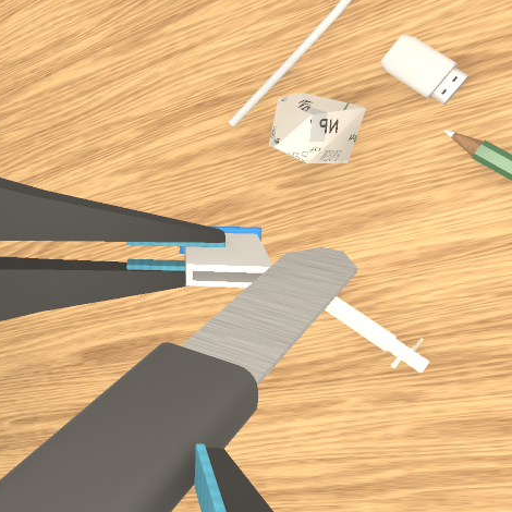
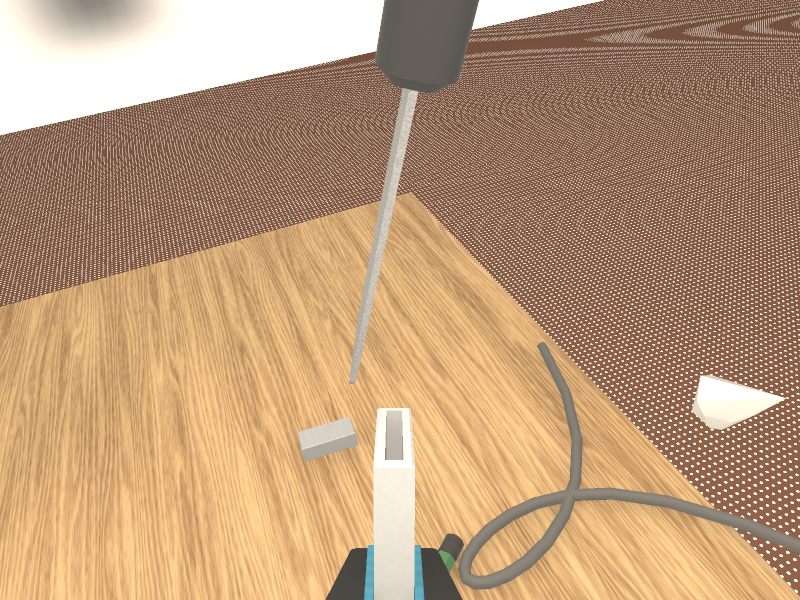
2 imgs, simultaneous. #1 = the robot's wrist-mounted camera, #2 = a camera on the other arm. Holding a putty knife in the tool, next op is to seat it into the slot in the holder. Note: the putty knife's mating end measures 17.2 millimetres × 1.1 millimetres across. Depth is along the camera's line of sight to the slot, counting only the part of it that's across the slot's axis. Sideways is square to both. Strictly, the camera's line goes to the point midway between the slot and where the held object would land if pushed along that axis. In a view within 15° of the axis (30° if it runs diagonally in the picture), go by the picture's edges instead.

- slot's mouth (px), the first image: (229, 277)
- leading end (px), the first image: (332, 250)
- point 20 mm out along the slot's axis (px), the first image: (236, 301)
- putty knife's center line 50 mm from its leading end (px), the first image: (239, 342)
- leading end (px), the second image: (351, 373)
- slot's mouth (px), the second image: (394, 433)
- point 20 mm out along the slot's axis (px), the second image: (394, 307)
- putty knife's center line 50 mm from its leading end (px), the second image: (398, 144)
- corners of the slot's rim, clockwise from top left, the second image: (386, 410), (401, 410), (403, 460), (384, 460)
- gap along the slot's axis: 0.002 m
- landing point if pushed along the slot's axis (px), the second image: (351, 381)
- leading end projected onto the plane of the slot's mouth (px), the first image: (331, 248)
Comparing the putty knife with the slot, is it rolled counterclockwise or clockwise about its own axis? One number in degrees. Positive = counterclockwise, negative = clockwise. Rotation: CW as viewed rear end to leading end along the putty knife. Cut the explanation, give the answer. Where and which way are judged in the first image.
0
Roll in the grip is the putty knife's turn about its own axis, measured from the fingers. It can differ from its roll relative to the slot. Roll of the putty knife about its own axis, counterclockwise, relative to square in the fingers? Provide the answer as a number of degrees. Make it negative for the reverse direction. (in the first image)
+6
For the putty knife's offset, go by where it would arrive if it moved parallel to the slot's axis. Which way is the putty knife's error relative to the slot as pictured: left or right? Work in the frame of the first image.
Right
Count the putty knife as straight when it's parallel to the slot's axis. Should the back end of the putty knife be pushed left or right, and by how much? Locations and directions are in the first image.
Right, 32°
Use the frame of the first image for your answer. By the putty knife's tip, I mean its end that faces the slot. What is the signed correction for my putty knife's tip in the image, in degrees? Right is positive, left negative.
-32°
